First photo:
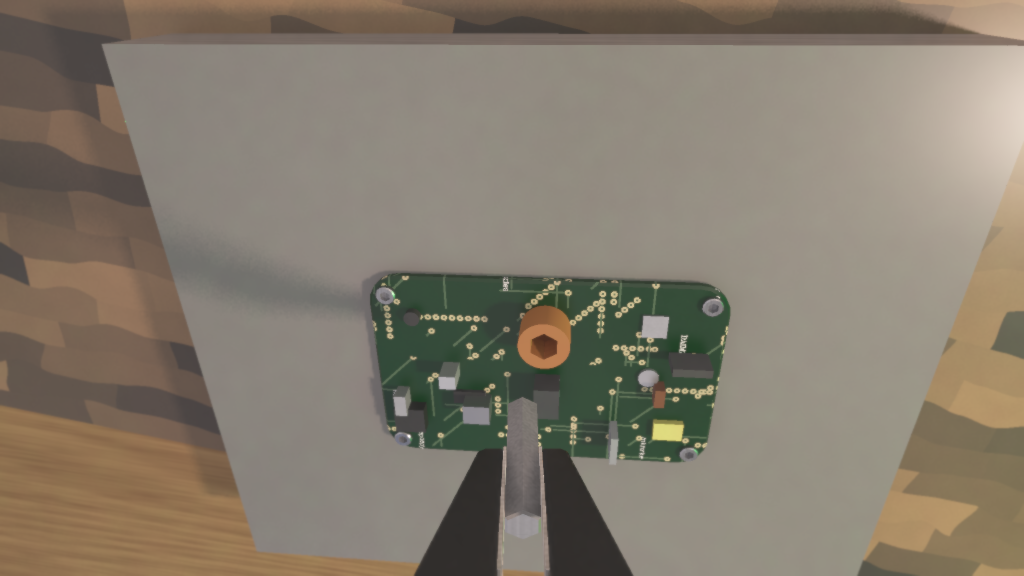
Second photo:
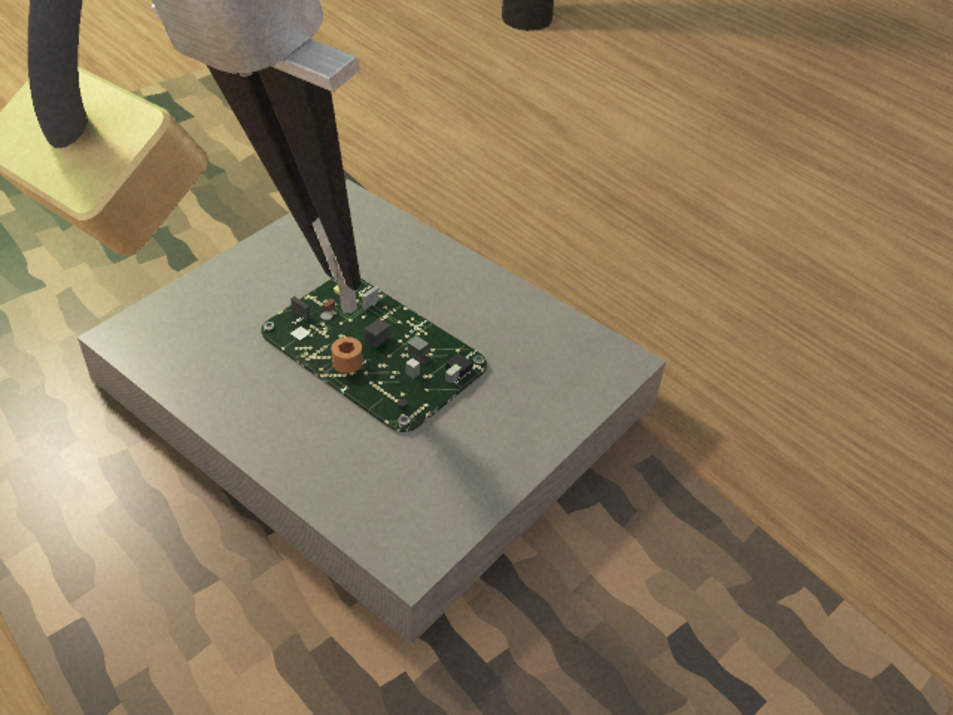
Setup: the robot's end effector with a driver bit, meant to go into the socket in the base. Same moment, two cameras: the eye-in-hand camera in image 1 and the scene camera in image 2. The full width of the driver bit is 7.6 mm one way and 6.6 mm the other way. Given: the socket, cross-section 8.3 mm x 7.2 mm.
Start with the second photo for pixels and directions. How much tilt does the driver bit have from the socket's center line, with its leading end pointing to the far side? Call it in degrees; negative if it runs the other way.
-4
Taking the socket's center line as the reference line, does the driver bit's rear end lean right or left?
left
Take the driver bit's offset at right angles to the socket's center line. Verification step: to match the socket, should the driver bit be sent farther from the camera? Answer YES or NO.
YES
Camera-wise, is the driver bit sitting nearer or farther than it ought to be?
nearer
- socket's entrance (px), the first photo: (543, 346)
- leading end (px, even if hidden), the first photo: (522, 409)
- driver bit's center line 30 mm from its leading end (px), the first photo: (522, 512)
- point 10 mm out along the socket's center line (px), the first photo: (541, 368)
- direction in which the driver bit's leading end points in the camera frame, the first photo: [0.00, -0.47, 0.88]
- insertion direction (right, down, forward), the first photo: [0.09, -0.47, 0.88]
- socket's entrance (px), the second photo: (346, 347)
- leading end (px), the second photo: (349, 308)
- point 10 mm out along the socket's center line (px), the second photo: (345, 332)
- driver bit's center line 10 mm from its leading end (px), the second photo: (346, 291)
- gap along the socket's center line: 26.7 mm
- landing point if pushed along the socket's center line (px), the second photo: (351, 351)
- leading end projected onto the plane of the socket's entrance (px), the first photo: (530, 345)
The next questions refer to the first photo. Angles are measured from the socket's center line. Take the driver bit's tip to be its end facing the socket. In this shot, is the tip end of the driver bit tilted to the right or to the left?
It's tilted to the left.
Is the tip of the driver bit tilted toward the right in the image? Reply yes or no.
no
